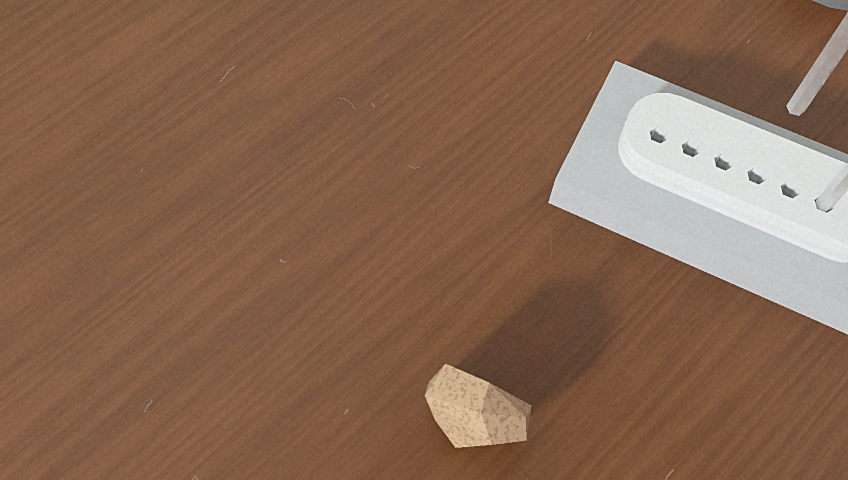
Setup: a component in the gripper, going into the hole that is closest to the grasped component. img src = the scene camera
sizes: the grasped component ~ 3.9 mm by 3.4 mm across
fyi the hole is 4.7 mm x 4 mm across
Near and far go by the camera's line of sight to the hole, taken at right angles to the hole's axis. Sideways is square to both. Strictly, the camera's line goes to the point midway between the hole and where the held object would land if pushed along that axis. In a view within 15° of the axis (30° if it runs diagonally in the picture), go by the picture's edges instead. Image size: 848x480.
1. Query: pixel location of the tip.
(795, 108)

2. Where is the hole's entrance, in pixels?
(756, 175)

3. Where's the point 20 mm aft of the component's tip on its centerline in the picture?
(835, 48)

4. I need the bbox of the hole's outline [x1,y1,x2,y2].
[747, 167, 766, 184]

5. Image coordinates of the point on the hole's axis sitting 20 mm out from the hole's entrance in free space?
(789, 128)

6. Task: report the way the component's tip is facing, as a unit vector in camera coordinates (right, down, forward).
[-0.02, 0.44, 0.90]

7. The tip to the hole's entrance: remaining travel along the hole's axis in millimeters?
23 mm

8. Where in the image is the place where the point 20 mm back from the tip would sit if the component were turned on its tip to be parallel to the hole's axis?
(835, 48)

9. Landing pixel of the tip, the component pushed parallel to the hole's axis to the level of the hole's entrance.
(756, 165)

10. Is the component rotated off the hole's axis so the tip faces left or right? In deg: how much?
0 degrees

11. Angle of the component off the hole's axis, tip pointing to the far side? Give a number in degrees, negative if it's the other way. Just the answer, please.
0

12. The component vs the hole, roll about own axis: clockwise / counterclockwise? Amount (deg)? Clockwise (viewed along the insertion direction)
Counterclockwise, 8 degrees

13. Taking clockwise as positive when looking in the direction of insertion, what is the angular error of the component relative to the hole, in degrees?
-8°

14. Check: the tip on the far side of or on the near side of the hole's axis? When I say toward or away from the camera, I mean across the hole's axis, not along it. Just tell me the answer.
Far side

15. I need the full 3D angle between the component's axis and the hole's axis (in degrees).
0 degrees
